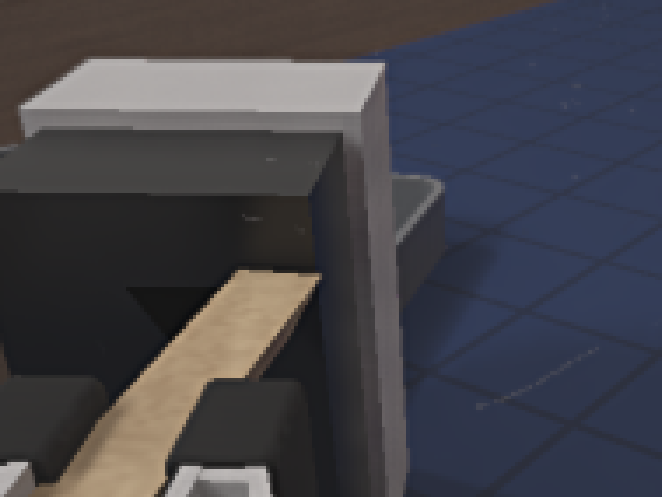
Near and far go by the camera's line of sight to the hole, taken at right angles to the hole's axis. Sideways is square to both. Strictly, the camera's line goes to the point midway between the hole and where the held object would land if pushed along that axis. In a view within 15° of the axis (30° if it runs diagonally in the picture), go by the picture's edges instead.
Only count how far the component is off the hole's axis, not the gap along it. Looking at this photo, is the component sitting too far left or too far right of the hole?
It's sitting too far right.
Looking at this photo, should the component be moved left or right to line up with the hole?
It should be moved left.
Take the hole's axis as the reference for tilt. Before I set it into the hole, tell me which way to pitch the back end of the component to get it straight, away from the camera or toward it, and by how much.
Toward the camera by 4°
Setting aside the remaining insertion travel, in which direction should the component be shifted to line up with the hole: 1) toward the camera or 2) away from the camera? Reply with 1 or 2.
2
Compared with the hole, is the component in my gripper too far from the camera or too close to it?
It's too close to the camera.
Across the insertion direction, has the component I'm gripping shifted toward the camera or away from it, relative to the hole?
It has shifted toward the camera.
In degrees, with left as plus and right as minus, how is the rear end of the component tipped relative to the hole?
+7°
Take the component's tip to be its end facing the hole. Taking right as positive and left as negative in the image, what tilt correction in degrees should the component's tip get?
-7°
